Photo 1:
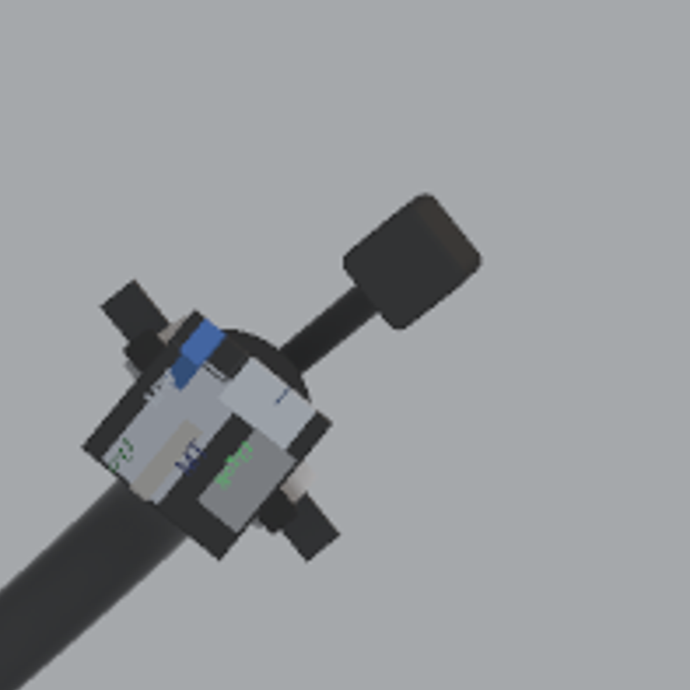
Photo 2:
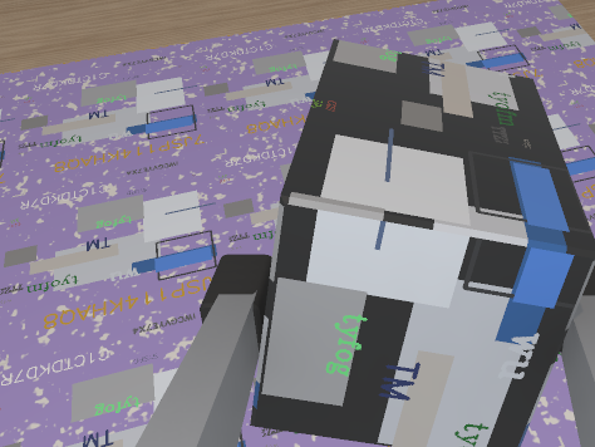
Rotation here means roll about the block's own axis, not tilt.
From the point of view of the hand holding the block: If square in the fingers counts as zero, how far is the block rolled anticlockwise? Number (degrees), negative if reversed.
-12
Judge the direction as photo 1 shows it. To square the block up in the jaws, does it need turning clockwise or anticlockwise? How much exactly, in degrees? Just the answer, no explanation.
12 degrees clockwise
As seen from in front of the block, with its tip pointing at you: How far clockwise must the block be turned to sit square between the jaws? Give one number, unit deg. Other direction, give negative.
12
